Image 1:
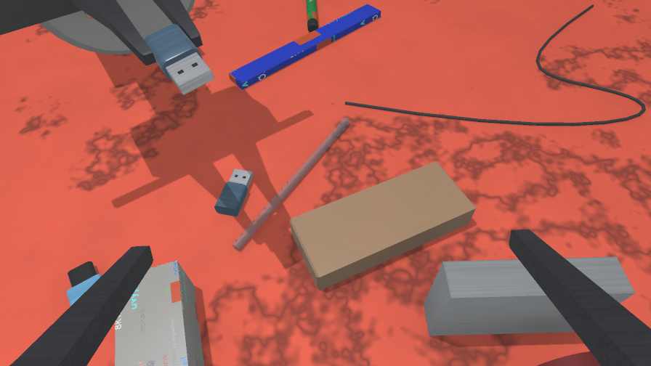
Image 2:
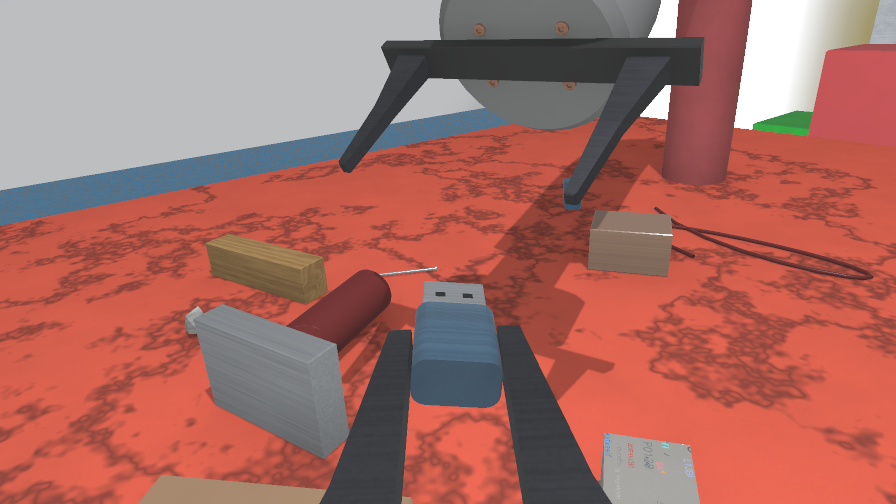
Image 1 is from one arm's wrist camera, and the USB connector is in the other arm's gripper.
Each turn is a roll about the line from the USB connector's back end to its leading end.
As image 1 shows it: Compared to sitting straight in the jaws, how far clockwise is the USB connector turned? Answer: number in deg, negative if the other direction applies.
-6.7
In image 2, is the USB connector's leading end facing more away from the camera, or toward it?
away
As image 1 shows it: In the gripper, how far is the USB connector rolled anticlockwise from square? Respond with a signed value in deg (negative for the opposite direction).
6.7
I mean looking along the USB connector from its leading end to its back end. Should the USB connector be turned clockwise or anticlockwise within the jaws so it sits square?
clockwise
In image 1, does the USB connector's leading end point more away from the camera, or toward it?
toward
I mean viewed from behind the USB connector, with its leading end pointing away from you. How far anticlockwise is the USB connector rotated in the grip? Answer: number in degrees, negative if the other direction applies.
-6.7
